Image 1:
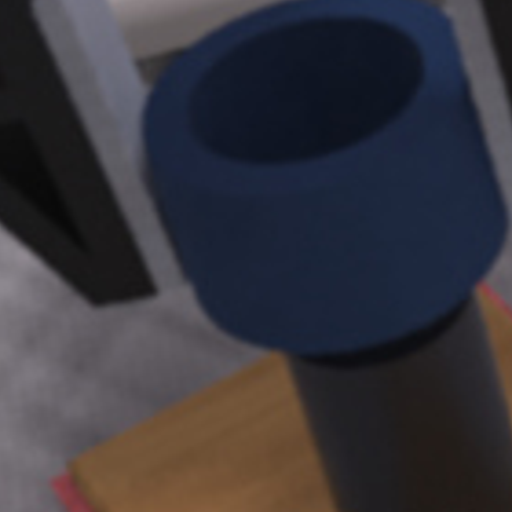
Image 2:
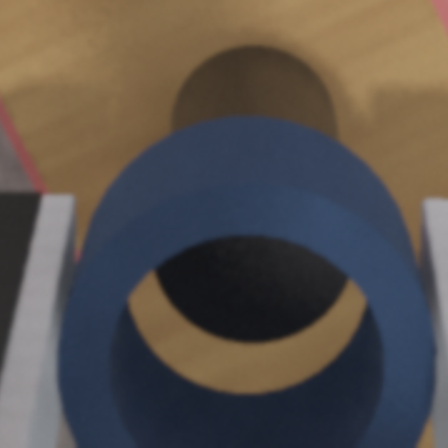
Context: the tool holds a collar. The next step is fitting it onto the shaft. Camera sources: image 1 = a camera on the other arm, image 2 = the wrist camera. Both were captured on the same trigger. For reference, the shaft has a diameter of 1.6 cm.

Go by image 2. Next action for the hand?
It's lined up and straight, so push it straight on.
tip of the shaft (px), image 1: (373, 298)
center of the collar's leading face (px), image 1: (352, 245)
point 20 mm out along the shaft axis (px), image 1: (313, 96)
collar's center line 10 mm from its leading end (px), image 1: (322, 143)
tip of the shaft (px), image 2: (252, 246)
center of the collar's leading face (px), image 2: (247, 277)
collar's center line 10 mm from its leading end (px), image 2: (247, 333)
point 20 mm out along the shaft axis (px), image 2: (252, 356)
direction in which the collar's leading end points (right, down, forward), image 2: [-0.01, -0.13, 0.99]
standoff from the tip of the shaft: 5.7 mm
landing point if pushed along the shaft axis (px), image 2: (247, 249)
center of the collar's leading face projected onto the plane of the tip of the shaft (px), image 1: (368, 301)
